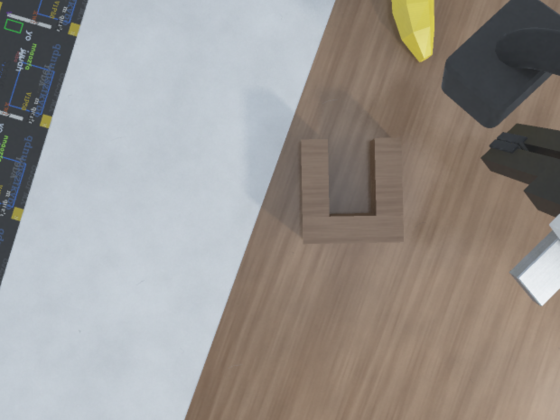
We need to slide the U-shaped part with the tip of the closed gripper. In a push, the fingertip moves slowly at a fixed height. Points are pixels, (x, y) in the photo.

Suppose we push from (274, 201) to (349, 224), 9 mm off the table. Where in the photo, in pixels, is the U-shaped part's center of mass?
(350, 197)

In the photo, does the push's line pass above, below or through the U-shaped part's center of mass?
Below it

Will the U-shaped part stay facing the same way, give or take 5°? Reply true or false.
false
